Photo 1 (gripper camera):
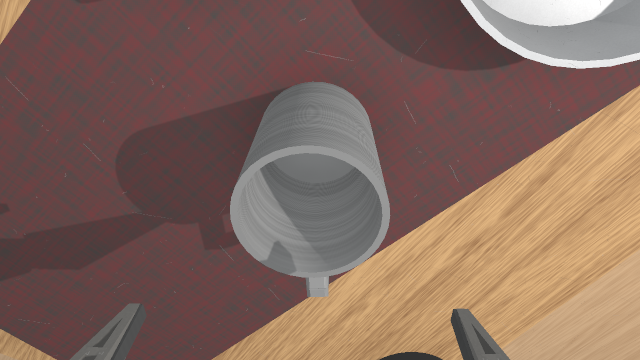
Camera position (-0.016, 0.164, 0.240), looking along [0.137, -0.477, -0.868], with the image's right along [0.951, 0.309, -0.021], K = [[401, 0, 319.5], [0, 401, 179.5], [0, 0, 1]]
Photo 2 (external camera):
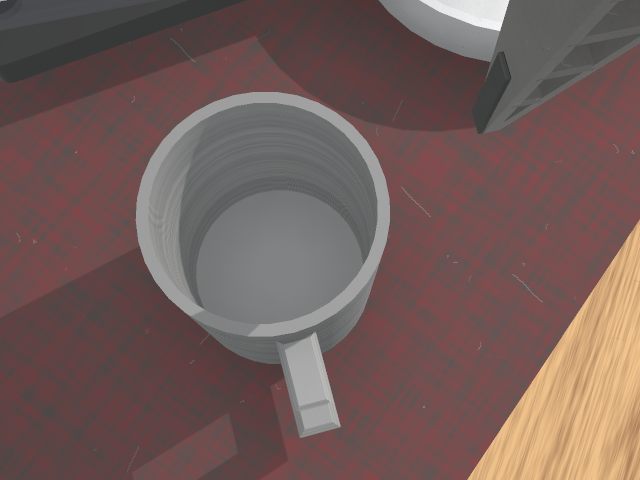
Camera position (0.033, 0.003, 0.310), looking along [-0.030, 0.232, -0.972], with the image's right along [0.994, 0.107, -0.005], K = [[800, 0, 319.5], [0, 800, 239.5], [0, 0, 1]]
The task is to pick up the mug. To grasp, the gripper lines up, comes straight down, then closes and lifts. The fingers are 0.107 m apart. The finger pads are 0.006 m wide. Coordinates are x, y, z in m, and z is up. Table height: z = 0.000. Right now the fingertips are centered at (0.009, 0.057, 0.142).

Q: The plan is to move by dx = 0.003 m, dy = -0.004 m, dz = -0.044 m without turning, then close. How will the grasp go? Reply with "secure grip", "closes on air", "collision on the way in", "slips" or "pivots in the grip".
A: closes on air
